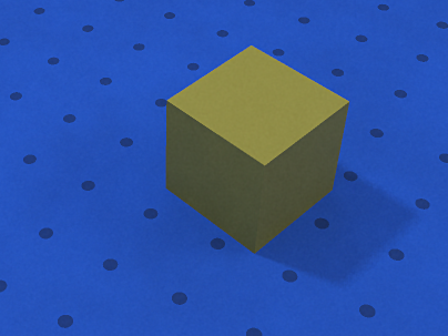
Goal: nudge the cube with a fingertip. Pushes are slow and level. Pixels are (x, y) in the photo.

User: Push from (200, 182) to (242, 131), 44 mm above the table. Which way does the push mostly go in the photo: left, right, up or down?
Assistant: up

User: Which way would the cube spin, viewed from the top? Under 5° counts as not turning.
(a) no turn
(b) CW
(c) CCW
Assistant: a
